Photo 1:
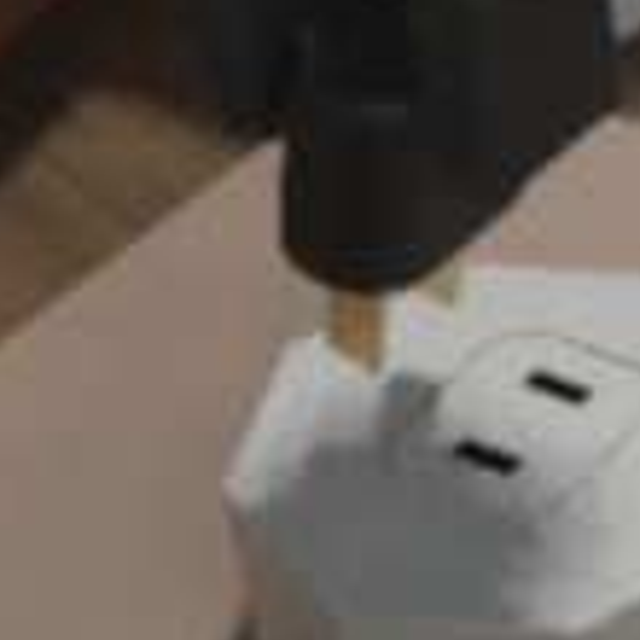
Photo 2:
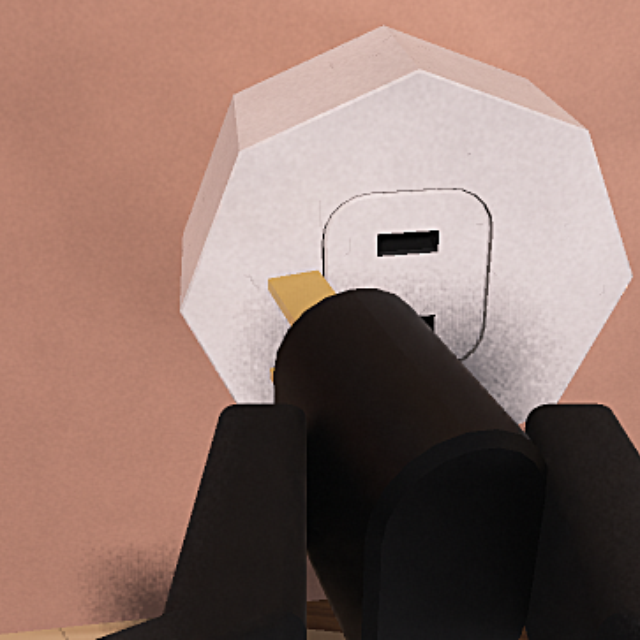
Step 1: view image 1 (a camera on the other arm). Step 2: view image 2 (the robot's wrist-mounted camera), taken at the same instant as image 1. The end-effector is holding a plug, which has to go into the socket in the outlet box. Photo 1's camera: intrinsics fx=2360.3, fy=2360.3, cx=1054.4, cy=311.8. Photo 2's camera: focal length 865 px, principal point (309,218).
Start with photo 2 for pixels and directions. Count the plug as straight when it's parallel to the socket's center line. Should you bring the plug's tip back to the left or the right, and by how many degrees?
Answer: The right, 13°
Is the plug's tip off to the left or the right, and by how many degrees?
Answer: The left, 13°
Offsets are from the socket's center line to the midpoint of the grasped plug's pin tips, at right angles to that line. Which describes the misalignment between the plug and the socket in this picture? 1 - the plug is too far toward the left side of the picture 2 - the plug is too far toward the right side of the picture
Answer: 1
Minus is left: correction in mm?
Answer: 15.2 mm
